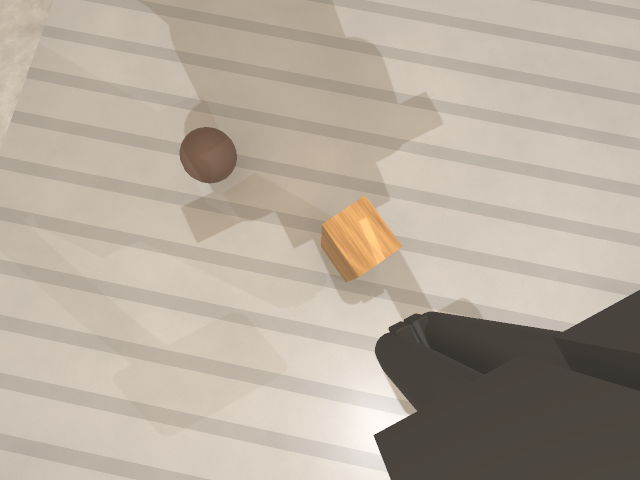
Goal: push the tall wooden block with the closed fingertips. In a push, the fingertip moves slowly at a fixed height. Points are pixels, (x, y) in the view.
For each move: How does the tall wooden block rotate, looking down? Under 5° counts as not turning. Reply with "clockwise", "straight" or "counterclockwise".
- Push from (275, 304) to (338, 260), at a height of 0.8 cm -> straight
